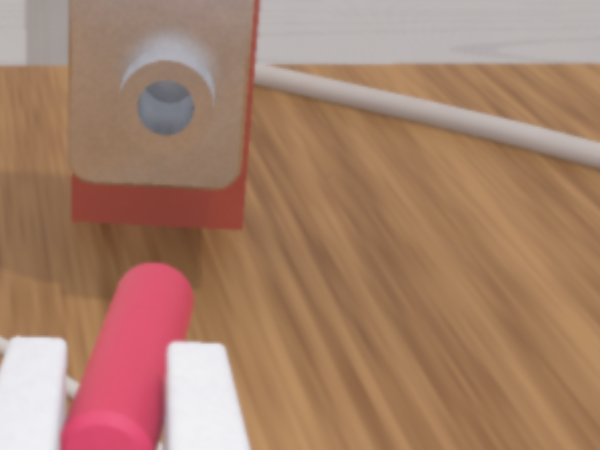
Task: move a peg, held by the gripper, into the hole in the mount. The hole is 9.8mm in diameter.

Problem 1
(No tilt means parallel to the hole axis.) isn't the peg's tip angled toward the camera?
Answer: no
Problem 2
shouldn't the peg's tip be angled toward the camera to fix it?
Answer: yes
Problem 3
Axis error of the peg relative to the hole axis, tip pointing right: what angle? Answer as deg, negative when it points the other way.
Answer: +5
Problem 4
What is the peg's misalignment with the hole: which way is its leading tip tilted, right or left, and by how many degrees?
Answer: Right, 5 degrees
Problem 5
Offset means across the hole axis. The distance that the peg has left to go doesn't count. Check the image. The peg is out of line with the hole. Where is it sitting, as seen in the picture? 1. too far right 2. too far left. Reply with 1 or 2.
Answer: 1
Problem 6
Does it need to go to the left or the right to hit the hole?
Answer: left
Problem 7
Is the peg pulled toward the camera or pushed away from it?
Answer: pulled
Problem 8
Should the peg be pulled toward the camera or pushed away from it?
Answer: pushed
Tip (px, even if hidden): (155, 296)
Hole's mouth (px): (165, 108)
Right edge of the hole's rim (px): (194, 111)
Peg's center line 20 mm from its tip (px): (131, 371)
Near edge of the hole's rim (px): (168, 80)
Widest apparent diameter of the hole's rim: 57 px
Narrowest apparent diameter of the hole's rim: 55 px
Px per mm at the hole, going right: 5.9
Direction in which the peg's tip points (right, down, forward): [0.15, -0.44, 0.89]
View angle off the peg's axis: 24°
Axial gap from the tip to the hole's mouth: 82.8 mm
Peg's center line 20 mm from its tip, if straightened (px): (147, 380)
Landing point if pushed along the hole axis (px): (178, 84)
